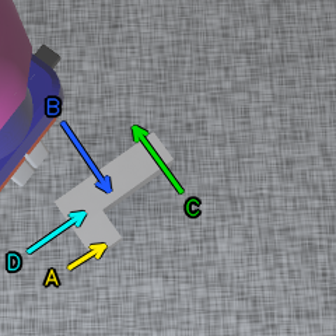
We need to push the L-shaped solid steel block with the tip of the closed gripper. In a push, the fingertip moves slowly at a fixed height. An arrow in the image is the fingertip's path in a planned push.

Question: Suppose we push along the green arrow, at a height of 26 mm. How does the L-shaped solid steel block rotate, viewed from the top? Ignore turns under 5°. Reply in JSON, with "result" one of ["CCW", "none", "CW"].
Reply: {"result": "CCW"}

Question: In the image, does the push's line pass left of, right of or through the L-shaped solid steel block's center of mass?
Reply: Right of it

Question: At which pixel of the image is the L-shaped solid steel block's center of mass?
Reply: (111, 194)

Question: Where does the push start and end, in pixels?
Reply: From (181, 191) to (134, 127)
